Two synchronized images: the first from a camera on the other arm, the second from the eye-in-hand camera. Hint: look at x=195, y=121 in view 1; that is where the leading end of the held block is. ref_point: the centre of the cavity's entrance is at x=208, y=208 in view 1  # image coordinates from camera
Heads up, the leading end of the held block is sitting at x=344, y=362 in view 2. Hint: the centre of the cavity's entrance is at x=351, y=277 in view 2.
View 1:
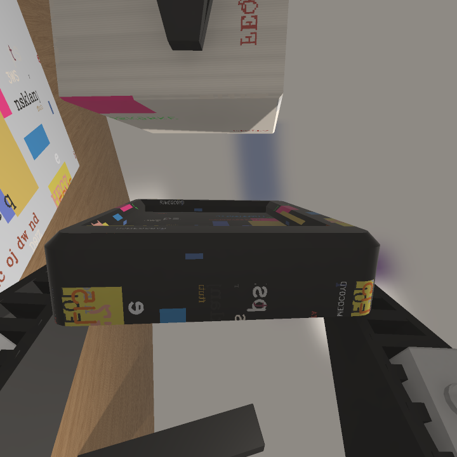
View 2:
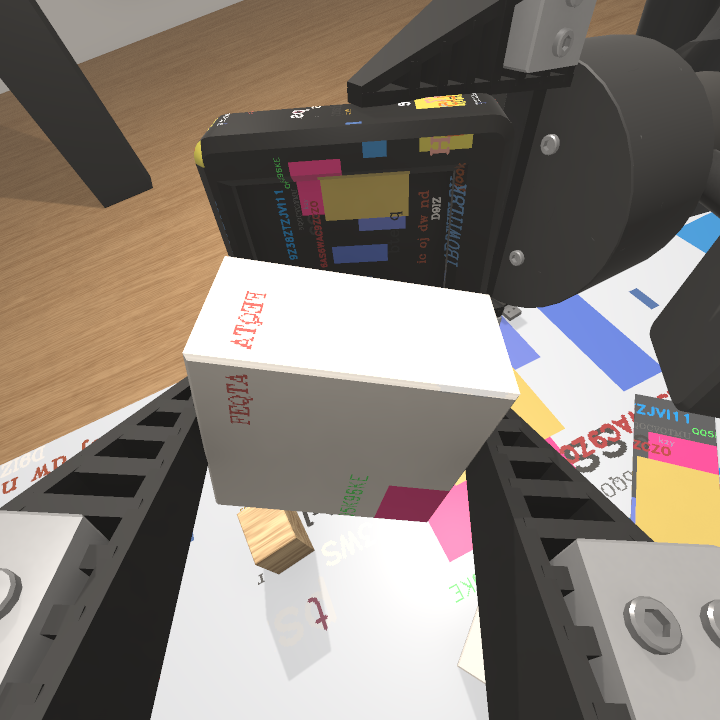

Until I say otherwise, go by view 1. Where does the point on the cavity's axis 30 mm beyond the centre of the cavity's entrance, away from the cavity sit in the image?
x=209, y=99

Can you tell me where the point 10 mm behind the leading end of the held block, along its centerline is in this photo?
x=194, y=82

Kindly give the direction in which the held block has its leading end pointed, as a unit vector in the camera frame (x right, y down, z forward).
[-0.02, 0.98, 0.21]

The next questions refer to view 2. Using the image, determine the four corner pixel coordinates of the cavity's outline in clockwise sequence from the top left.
x=228, y=190, x=456, y=174, x=441, y=341, x=278, y=348

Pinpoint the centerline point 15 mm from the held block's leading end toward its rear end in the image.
x=340, y=422

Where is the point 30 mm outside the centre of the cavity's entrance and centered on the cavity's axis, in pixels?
x=345, y=369

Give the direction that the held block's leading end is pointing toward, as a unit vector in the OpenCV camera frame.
[0.02, -0.73, 0.68]

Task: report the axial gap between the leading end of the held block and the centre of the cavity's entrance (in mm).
24.4

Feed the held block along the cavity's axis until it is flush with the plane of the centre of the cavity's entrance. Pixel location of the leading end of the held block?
x=348, y=290

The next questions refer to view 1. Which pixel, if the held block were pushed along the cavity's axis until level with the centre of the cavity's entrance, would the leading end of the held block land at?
x=195, y=208

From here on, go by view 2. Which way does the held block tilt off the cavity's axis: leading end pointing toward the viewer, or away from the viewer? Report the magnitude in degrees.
0 deg

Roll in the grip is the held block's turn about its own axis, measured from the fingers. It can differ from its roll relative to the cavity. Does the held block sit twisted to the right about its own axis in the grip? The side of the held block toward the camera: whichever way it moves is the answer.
Yes

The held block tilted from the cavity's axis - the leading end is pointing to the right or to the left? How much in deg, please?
0 deg

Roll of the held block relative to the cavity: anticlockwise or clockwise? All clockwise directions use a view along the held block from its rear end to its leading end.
Clockwise

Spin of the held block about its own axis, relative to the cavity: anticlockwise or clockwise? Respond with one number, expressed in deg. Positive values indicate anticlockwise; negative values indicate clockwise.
-14

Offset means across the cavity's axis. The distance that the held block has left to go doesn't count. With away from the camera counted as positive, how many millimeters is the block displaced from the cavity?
4.0 mm

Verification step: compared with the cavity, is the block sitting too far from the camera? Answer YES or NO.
YES

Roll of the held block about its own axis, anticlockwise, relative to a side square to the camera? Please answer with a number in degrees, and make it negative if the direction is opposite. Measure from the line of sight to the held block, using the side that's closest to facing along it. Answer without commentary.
-5
